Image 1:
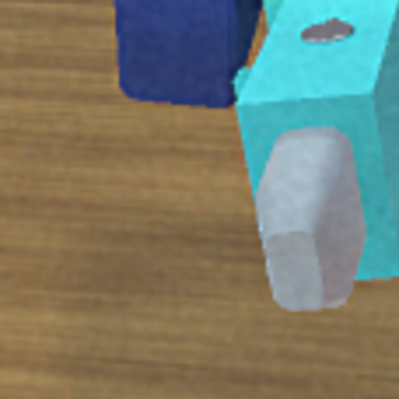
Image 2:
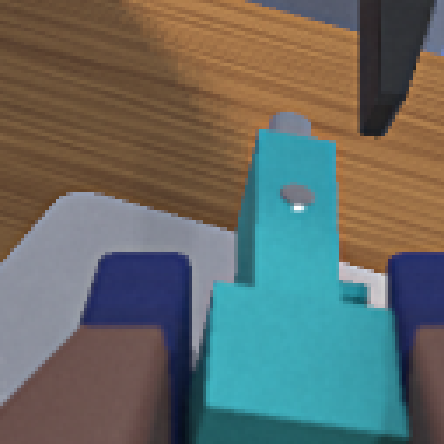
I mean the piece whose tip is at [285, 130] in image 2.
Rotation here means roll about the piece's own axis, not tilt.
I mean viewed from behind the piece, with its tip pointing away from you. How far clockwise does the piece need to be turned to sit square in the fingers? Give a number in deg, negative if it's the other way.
-12
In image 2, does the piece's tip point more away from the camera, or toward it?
away
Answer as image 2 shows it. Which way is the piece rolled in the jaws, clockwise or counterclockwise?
clockwise
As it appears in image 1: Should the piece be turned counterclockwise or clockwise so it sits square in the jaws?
clockwise
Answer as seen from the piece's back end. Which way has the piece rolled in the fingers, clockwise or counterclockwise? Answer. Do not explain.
clockwise
